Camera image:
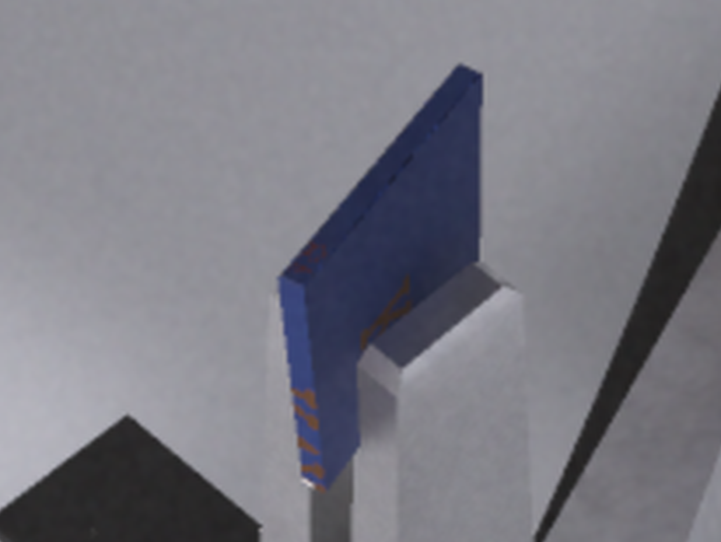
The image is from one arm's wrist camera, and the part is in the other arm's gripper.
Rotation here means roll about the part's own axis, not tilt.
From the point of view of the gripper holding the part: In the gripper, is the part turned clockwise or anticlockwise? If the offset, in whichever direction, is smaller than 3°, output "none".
clockwise
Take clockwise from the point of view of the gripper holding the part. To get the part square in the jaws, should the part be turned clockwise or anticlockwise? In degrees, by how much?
anticlockwise, 14°
